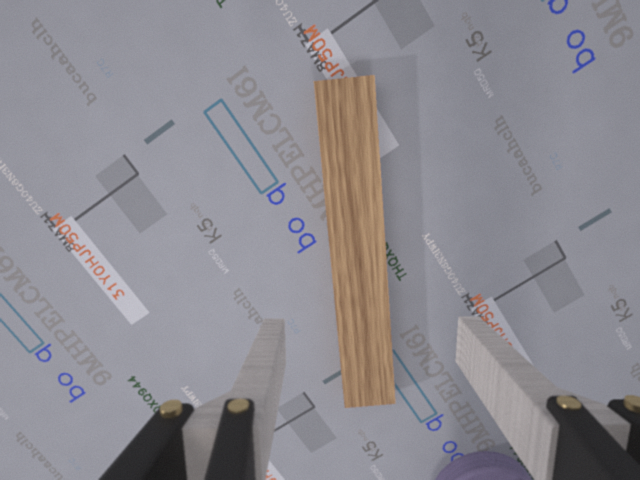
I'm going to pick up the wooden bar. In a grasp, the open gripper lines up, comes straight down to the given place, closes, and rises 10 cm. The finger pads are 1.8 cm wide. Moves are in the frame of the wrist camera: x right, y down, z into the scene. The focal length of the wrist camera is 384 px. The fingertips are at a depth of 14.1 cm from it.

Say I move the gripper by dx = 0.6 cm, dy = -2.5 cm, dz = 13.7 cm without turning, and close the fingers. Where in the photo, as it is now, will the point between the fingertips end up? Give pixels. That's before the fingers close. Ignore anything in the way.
(354, 257)

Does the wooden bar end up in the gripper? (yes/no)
no
